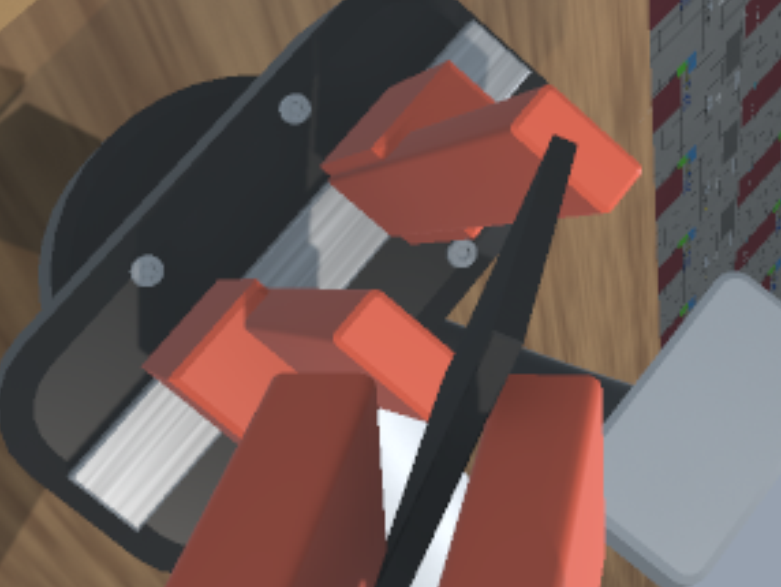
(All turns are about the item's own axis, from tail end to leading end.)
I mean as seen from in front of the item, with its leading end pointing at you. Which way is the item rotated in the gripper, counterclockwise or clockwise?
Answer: counterclockwise
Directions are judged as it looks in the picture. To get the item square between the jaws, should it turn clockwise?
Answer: no
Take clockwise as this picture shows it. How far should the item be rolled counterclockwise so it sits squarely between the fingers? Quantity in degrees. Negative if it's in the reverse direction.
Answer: 24
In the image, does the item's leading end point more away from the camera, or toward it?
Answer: away
